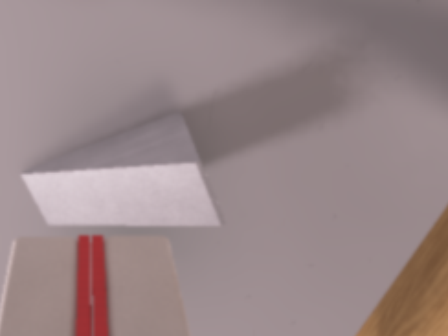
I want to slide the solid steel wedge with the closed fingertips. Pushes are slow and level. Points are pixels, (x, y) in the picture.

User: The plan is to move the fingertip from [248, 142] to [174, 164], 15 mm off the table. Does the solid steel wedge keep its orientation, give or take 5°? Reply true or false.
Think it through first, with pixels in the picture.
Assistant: In the picture, it goes mostly left.
The center of mass is at [137, 177].
The push's line passes through the center of mass.
Pushing left, through the center of mass, slides it with almost no turn.
Answer: true
